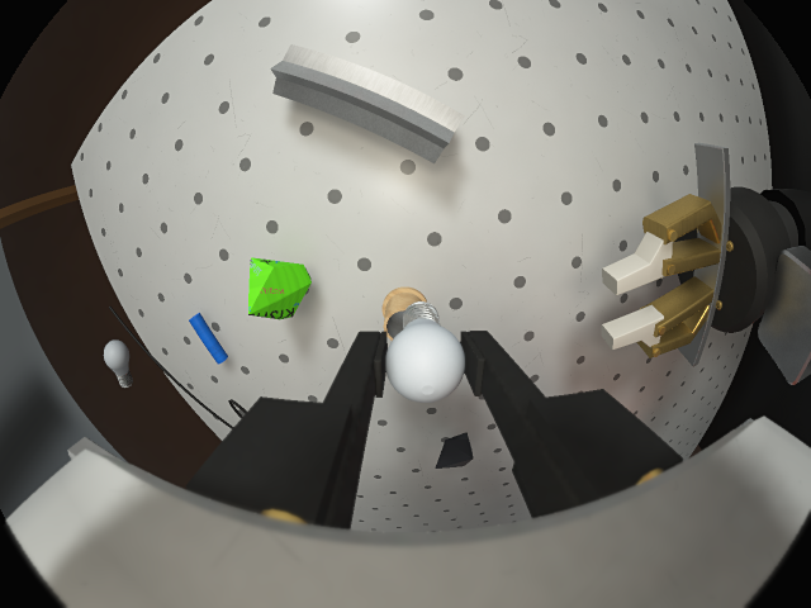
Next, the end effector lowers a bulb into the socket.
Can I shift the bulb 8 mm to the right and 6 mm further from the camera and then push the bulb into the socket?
No. That move goes the wrong way. Shift the bulb 8 mm to the left and 6 mm further from the camera. Then guide it straight in.
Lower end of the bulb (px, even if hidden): (420, 316)
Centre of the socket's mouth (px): (405, 327)
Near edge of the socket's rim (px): (404, 310)
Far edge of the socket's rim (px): (406, 342)
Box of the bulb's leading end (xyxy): [404, 302, 436, 330]
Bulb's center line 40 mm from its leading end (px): (426, 370)
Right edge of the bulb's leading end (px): (437, 315)
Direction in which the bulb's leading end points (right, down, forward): [0.00, -0.44, 0.90]
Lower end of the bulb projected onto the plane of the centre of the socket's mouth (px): (420, 315)
